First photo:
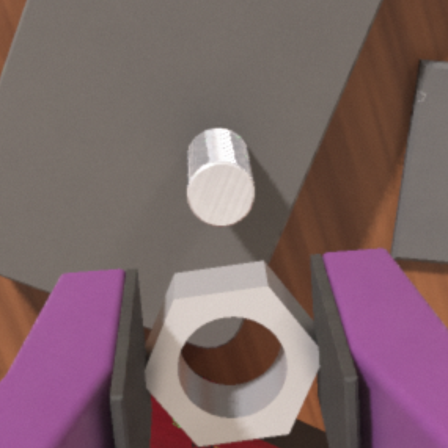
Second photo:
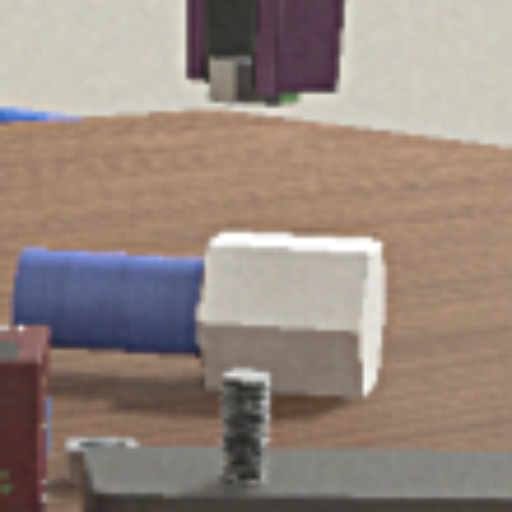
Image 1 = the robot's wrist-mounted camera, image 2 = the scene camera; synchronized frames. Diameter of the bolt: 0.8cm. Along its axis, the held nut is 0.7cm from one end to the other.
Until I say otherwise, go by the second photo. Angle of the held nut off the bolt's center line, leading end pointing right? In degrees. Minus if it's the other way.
0
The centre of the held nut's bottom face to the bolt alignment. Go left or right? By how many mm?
right, 0.3 mm
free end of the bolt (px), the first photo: (221, 195)
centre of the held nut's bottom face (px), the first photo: (230, 337)
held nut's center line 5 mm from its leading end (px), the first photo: (231, 359)
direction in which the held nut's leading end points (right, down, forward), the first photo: [-0.04, -0.36, 0.93]
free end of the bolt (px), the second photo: (246, 374)
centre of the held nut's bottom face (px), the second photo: (253, 101)
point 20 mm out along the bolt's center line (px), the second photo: (250, 253)
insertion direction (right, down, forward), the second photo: [-0.03, 0.99, 0.16]
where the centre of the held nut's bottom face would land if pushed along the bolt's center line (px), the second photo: (244, 374)
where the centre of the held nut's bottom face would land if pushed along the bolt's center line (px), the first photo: (218, 196)
